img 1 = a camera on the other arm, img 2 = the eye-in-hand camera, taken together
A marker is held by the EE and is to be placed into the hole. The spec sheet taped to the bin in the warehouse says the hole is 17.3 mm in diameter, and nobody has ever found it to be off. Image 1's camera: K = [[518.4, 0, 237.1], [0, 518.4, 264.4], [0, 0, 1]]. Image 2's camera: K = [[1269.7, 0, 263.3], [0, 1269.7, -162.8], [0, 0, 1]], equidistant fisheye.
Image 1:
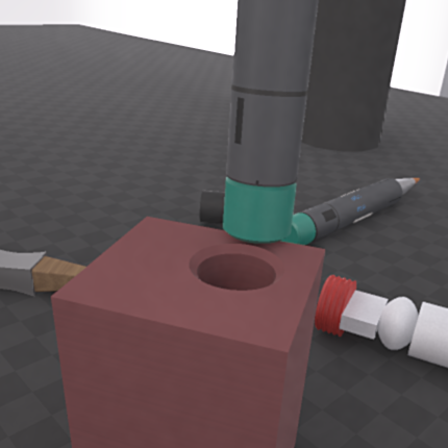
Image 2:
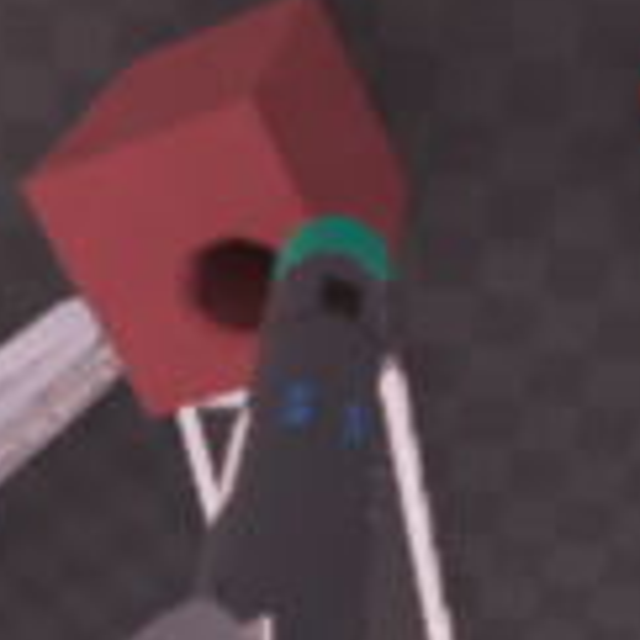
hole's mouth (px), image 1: [236, 265]
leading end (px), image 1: [256, 232]
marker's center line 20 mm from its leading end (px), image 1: [264, 149]
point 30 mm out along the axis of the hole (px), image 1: [245, 125]
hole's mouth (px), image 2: [241, 292]
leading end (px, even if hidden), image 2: [333, 263]
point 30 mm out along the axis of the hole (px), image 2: [197, 396]
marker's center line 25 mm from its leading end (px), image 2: [322, 341]
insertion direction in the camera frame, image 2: [0.18, -0.14, 0.97]
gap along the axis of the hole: 1 mm
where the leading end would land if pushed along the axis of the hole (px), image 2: [334, 260]
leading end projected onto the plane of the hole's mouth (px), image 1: [256, 235]
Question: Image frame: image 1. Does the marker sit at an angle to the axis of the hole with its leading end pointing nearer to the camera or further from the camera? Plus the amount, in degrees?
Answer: 4.7 degrees nearer
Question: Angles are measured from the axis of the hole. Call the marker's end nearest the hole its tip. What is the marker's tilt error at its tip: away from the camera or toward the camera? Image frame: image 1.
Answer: The tip is off by 4.7° toward the camera.
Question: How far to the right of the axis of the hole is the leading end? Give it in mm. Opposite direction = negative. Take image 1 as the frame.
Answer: 4
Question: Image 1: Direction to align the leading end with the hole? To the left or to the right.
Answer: left
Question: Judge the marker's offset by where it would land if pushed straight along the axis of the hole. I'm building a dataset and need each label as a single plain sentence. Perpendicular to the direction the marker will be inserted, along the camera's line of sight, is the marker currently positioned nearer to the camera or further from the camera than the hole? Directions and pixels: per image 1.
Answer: It is positioned further from the camera.
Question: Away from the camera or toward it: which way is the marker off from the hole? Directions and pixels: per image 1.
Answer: away
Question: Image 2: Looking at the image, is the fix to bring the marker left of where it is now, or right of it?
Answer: The fix is to bring it left.
